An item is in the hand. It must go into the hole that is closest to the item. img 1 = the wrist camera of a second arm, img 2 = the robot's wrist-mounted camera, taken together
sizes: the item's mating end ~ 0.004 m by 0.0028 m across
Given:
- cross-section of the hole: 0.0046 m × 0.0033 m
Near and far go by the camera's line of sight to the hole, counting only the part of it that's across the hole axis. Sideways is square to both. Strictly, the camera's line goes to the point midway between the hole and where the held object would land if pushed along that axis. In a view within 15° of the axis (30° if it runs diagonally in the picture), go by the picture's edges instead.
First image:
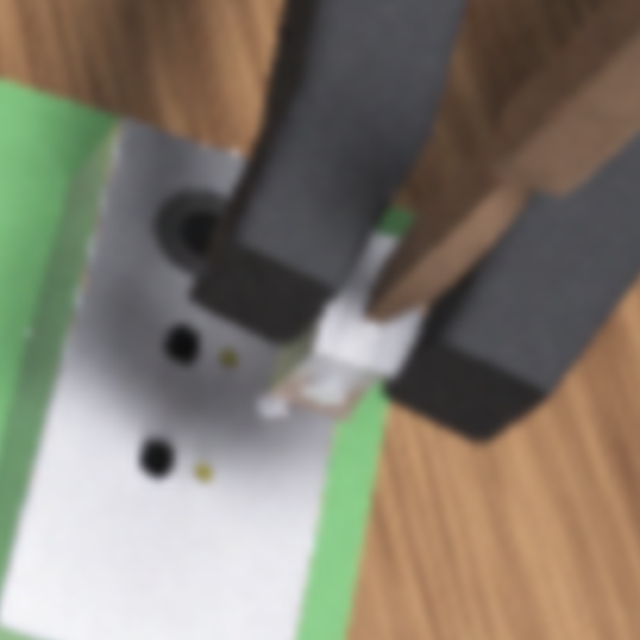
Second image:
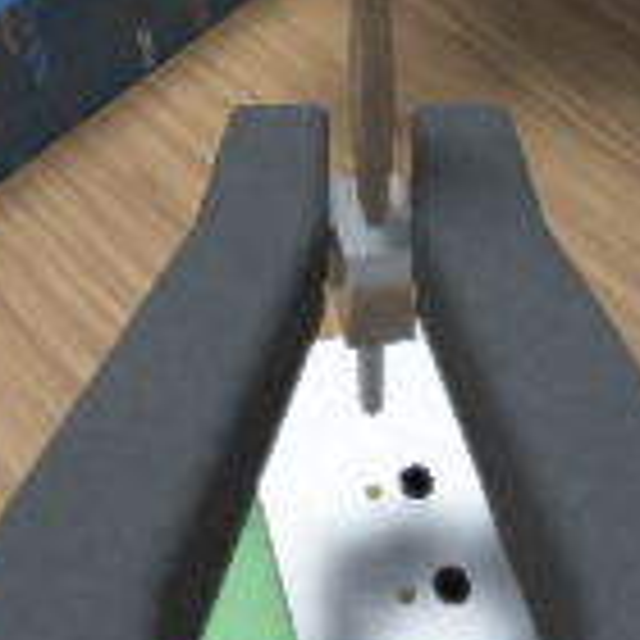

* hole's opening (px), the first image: x=156, y=458
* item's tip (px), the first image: x=272, y=402
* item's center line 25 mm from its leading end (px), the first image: x=384, y=294
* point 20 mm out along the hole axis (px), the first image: x=257, y=374
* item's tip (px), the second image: x=371, y=406
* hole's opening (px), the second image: x=416, y=481
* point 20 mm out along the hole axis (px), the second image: x=402, y=355
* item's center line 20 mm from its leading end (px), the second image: x=371, y=246
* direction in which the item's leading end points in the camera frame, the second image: [0.00, 0.81, 0.58]
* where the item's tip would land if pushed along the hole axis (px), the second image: x=383, y=498
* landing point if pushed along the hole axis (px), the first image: x=197, y=462
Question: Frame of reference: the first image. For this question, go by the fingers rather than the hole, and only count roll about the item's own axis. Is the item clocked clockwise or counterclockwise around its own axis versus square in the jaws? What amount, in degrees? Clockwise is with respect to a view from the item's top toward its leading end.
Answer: Hard to tell from this view: somewhere between 9.0 degrees clockwise and 25.0 degrees counterclockwise. I'd look again from closer, or from another side.
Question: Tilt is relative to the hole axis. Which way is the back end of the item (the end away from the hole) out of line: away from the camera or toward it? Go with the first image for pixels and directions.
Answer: Toward it
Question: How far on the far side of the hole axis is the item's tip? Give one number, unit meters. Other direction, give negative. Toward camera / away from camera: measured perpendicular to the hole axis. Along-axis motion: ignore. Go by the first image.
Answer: 0.0029
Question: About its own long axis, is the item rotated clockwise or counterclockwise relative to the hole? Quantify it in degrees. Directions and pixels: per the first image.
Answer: Can't tell exactly from this view: somewhere between 21.0 degrees clockwise and 14.0 degrees counterclockwise. A closer look or another angle would help.
